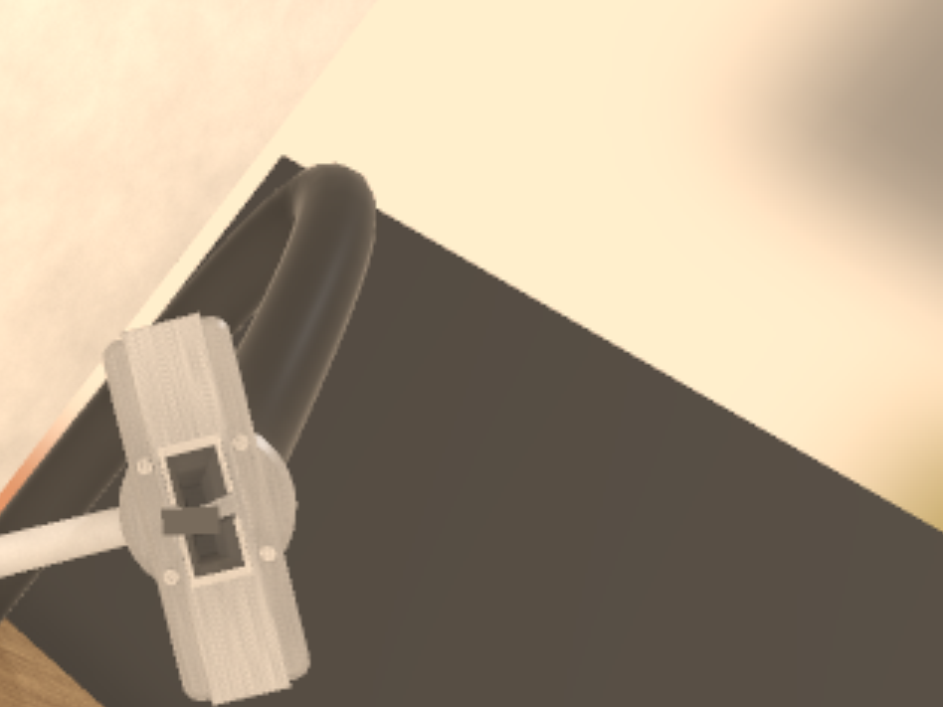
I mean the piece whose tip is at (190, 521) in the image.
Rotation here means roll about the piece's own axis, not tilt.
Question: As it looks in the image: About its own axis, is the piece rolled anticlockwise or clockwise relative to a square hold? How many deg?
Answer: 11.2 degrees clockwise
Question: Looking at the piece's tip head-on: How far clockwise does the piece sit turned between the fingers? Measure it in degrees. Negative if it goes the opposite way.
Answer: +11.2
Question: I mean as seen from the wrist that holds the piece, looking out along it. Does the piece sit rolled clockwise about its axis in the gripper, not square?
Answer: no
